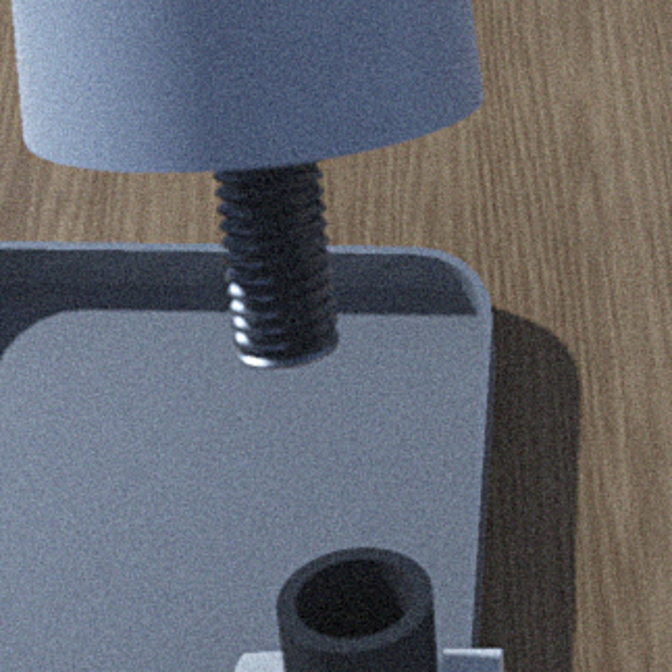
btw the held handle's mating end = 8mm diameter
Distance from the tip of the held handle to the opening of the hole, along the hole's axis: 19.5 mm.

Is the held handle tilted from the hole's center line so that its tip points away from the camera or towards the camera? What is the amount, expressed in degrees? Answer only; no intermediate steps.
9 degrees towards
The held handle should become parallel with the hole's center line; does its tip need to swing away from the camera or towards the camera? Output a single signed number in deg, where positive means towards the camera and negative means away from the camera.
-9
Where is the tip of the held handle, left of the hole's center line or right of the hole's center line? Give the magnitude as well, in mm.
3.2 mm left
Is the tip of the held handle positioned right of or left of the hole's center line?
Left
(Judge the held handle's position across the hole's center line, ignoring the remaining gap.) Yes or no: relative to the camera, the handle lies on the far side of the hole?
Yes
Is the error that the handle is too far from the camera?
Yes
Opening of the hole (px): [355, 597]
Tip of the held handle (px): [288, 350]
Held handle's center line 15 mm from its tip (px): [266, 158]
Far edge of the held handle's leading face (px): [286, 331]
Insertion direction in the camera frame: [0.01, 0.90, 0.43]
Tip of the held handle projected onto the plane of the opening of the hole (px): [310, 556]
